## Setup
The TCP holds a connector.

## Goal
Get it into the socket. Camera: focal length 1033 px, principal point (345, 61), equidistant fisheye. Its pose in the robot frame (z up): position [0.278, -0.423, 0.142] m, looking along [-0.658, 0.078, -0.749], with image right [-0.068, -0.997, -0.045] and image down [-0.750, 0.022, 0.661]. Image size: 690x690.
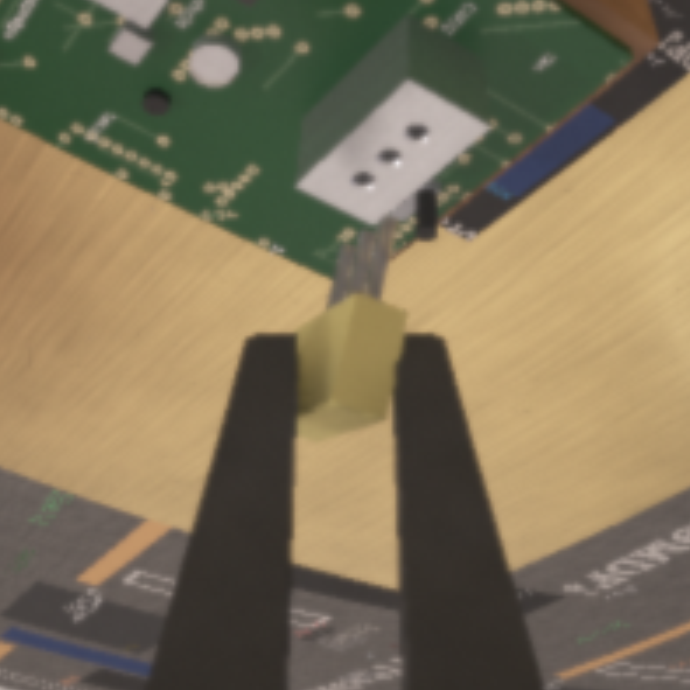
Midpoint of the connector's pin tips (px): (368, 234)
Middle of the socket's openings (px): (389, 157)
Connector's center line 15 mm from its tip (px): (339, 357)
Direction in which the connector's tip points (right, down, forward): [0.21, -0.80, 0.57]
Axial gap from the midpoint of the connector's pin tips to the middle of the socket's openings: 8.7 mm
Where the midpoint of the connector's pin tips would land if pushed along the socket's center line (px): (370, 176)
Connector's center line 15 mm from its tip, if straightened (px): (363, 346)

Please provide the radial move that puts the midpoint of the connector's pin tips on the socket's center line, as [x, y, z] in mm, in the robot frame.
[3.2, -2.4, 0.0]

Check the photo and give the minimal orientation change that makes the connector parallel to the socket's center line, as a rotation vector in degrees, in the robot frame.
[11, 12, 0]

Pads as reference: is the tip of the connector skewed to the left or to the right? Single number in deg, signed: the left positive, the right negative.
-12.1

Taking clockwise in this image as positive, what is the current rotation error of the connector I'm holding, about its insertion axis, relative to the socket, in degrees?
-8.1°

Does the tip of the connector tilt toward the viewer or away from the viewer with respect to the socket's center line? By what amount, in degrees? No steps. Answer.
13.1° toward

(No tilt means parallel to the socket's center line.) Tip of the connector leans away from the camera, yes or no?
No

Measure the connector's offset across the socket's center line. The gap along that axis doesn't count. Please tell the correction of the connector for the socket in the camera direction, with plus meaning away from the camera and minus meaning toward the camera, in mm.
-3.4 mm

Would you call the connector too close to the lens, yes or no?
No

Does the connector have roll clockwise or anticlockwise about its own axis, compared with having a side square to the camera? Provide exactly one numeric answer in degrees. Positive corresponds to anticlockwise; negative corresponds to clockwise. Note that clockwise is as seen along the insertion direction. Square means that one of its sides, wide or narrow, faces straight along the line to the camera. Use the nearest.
-21.5

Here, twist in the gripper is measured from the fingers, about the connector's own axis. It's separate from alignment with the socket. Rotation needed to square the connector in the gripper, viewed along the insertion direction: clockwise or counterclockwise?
Counterclockwise

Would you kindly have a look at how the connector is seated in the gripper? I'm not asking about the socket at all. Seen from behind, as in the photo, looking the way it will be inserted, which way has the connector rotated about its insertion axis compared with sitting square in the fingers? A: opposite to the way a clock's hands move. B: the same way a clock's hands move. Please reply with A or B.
B

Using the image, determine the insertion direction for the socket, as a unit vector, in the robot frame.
[0.00, 0.00, -1.00]
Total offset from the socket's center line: 4.0 mm
